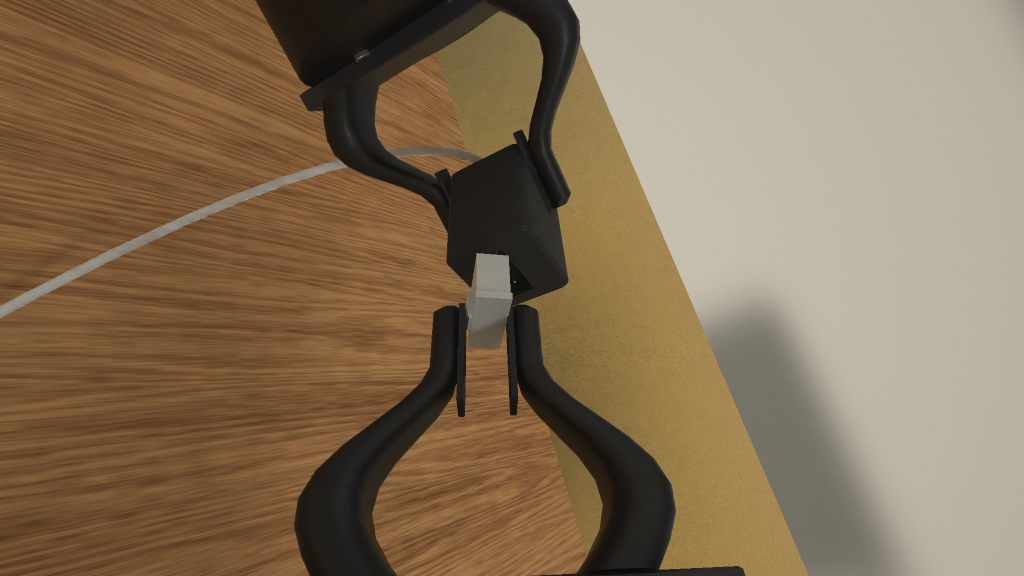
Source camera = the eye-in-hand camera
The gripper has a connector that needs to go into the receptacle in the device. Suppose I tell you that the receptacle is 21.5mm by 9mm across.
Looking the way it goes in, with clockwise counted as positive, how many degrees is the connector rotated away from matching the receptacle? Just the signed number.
+38
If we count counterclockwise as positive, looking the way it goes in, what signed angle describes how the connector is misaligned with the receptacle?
-38°
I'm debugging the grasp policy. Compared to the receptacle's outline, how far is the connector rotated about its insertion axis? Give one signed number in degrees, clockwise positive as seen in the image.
38°
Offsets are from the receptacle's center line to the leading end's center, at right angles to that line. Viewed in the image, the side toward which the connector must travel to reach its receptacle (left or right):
Right
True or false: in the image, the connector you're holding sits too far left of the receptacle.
True
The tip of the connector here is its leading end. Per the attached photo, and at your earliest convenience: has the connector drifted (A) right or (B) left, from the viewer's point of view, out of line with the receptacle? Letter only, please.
B
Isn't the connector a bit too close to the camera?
Yes
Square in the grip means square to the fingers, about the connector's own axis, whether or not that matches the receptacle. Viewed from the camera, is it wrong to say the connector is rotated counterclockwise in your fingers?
Yes
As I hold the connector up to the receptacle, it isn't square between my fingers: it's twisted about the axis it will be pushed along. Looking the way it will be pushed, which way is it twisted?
Clockwise
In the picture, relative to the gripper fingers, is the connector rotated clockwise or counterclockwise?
It's rotated clockwise.
